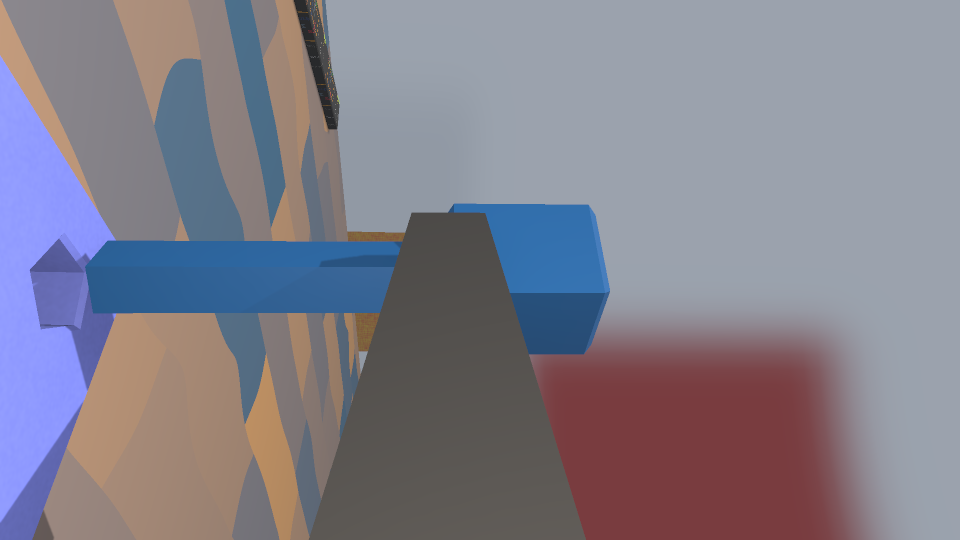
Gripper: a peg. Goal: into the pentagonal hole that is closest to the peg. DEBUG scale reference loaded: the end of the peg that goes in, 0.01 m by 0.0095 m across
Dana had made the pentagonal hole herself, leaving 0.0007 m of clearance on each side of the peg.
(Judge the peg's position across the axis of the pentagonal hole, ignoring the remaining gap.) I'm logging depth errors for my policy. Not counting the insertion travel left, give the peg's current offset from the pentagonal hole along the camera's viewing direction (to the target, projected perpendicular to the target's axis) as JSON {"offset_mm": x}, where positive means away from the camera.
{"offset_mm": 4}
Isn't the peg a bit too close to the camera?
No
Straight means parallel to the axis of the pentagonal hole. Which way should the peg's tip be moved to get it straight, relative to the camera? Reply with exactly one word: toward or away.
toward
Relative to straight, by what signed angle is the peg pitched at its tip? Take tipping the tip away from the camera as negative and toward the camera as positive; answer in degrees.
-2°
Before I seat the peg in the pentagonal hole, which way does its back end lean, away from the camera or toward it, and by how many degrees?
Toward the camera, by 2 degrees.
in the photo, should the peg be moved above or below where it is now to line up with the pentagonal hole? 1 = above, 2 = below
2
